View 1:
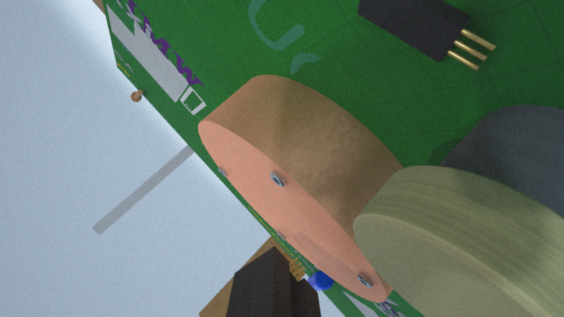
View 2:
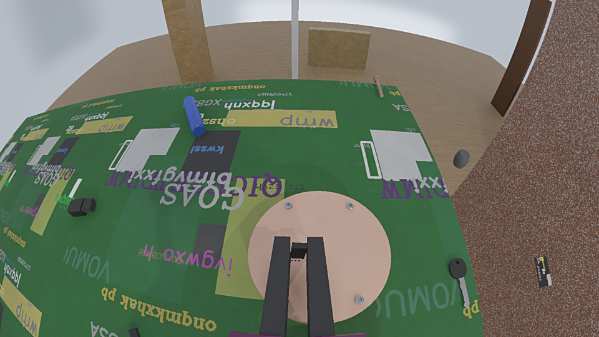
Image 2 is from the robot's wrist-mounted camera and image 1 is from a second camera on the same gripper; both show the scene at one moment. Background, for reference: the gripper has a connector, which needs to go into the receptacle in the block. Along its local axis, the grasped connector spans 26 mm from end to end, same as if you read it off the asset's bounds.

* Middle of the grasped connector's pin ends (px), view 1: x=301, y=262
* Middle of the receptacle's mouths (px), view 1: x=314, y=245
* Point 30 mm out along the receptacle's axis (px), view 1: x=265, y=301
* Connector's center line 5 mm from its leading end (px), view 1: x=292, y=271
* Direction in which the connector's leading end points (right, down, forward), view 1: [0.73, -0.61, 0.32]
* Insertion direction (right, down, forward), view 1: [0.68, -0.67, 0.29]
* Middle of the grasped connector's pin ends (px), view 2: x=296, y=258
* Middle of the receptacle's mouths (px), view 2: x=295, y=260
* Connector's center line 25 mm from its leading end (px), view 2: x=299, y=245
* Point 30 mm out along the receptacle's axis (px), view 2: x=295, y=245
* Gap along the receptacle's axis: 9 mm
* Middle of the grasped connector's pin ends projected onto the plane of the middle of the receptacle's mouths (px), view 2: x=296, y=263
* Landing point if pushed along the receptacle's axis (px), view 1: x=315, y=245
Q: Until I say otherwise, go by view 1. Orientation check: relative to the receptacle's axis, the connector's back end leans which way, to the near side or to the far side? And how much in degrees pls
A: Near side, 2°
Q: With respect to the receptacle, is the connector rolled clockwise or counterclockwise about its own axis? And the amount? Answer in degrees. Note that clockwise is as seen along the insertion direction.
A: Unclear from this view: probably between 3° clockwise and 25° counterclockwise. I'd look again from closer, or from another side.
